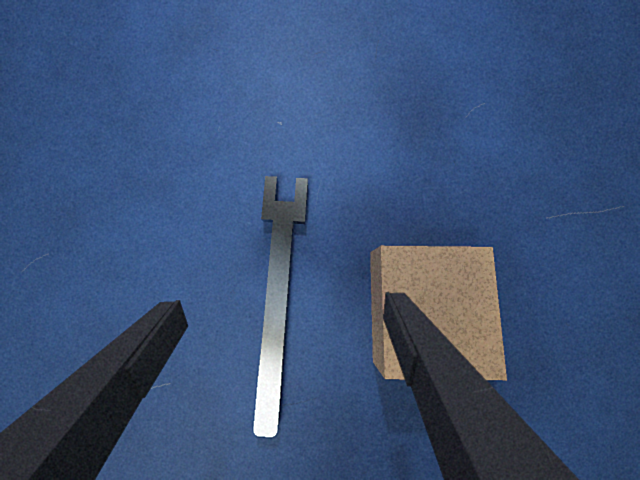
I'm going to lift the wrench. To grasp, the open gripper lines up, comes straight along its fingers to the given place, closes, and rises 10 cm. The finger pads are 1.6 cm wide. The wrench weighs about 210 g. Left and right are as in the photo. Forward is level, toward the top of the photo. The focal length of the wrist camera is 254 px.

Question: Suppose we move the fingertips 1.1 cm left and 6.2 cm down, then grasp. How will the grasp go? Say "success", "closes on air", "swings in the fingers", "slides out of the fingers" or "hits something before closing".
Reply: success
